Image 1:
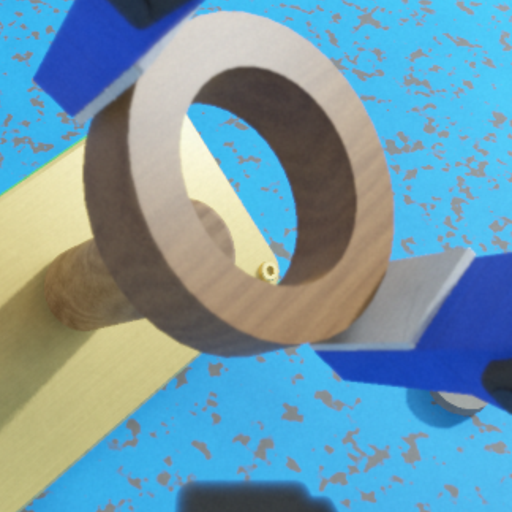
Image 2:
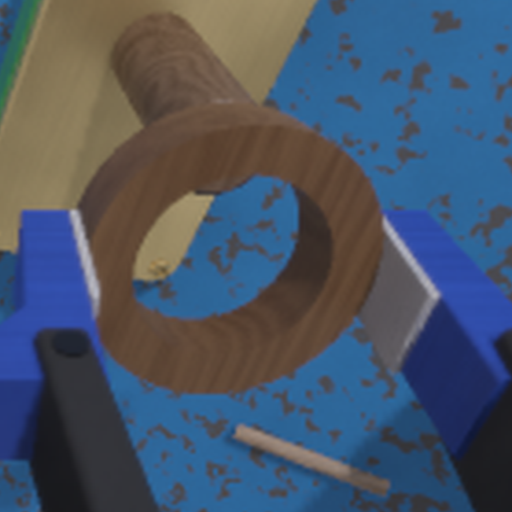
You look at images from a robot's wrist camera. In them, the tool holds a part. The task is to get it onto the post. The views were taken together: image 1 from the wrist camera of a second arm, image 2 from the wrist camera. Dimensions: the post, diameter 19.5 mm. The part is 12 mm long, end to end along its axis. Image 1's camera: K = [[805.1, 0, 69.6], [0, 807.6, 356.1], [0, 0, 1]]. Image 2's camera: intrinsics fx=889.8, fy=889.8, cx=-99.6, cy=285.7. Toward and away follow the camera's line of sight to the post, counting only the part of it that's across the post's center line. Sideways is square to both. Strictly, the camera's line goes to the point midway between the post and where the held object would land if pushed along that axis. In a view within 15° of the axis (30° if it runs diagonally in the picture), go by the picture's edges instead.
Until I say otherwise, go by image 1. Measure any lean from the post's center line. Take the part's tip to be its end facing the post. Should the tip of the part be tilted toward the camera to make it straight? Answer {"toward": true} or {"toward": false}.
{"toward": false}
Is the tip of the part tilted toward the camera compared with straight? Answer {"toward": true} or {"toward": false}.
{"toward": true}
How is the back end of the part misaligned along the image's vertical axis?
Tilted up
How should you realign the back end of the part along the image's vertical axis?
Tilt it down
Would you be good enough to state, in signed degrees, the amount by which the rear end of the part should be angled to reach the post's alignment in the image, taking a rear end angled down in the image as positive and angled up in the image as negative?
+3°
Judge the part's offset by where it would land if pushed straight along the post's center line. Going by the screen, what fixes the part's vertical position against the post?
Bring it lower
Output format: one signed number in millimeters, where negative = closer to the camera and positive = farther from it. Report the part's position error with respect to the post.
-7.8
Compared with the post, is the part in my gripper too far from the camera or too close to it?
It's too close to the camera.
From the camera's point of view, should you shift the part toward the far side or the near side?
The far side
